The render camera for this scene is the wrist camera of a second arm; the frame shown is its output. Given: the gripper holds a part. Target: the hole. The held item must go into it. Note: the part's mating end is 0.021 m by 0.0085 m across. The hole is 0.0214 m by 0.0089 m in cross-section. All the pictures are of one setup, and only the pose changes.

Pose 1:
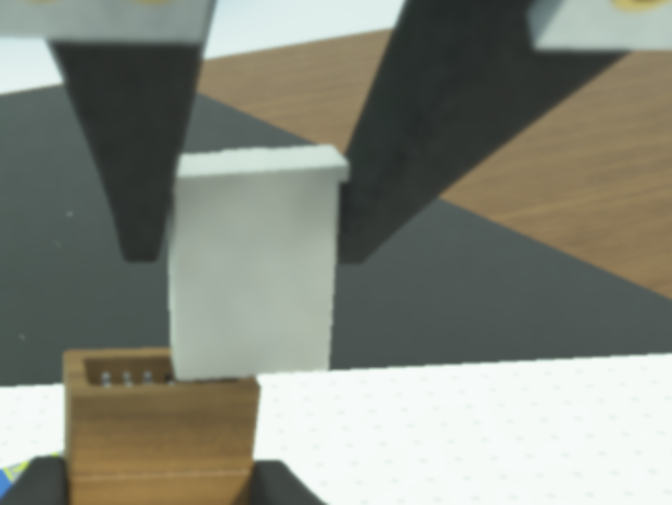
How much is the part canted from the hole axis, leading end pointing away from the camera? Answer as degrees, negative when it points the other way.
2
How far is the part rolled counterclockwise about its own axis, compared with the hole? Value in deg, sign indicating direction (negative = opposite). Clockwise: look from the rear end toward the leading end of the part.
-4
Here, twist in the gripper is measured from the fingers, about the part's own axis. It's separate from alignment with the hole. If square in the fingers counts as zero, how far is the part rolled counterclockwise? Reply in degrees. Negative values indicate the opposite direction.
0
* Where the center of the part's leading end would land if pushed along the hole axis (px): x=247, y=369

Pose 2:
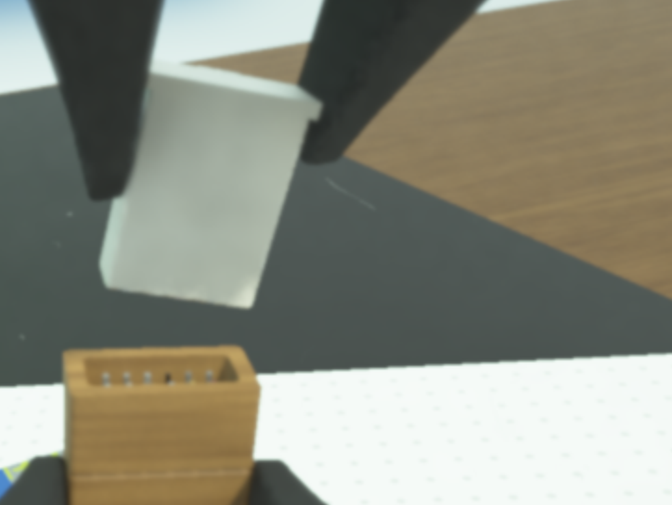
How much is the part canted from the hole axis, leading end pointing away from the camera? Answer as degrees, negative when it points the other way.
0
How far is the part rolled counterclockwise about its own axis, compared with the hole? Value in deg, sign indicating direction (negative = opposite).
0
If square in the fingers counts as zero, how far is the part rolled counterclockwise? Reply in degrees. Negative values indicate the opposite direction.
-6
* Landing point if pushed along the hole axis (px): x=170, y=353

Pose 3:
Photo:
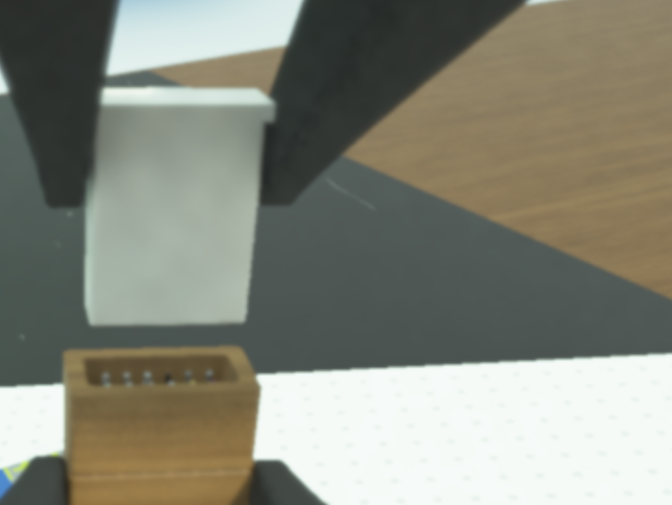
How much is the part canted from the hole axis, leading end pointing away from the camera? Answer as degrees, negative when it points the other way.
0
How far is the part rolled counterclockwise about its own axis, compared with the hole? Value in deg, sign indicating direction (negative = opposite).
0
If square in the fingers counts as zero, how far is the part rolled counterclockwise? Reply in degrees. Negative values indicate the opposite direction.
0
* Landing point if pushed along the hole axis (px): x=160, y=369
